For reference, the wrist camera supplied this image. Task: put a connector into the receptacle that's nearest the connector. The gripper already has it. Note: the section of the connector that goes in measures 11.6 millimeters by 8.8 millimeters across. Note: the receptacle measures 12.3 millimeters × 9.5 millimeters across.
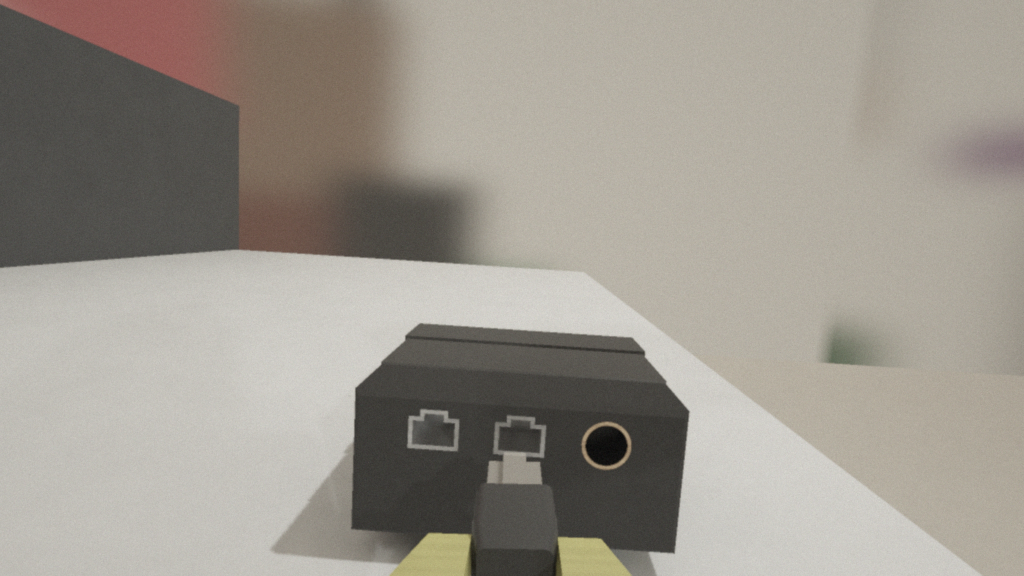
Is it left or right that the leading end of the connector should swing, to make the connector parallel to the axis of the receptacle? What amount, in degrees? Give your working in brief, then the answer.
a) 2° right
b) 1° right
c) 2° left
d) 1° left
Leading end at (514, 474)
30 mm back along its center line: (514, 560)
If it were straight, that would be at (508, 553)
The difference has a component of 6.1 px right
At about 5.71 px/mm, that's 6.1 / 5.71 = 1.1 mm
Its rear end leans asin(1.1 / 30) = 2° that way, so its leading end points left
Answer: a
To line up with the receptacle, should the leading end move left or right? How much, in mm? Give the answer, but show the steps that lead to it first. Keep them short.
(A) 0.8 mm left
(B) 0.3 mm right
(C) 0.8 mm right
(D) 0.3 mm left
Leading end at (514, 474), receptacle at (519, 439)
Gap along the axis ≈ 30.1 mm
Pushed straight in, it lands at (517, 426)
Its miss has a component of 2.8 px left
Scale that way ≈ 3.47 px/mm
Offset = 2.8 / 3.47 = 0.8 mm
Answer: C
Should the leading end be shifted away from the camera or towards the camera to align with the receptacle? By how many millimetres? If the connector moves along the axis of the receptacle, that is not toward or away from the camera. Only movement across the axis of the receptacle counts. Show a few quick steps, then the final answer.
Leading end at (514, 474), receptacle at (519, 439)
Gap along the axis ≈ 30.1 mm
Pushed straight in, it lands at (517, 426)
Its miss has a component of 13.3 px towards the camera
Scale that way ≈ 3.34 px/mm
Offset = 13.3 / 3.34 = 4.0 mm
Answer: away, 4.0 mm
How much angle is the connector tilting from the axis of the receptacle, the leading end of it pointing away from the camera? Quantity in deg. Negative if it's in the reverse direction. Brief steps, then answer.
If it were straight, the connector would be seen about 26° from end-on
It's seen about 28° from end-on
Its rear end leans 28 - 26 = 2° away from the camera, so its leading end points towards the camera
Answer: -2
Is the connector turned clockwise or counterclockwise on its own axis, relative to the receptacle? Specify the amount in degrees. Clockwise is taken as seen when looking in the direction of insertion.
counterclockwise, 2°
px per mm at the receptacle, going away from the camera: 3.3
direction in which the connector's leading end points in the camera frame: [-0.01, -0.16, 0.99]
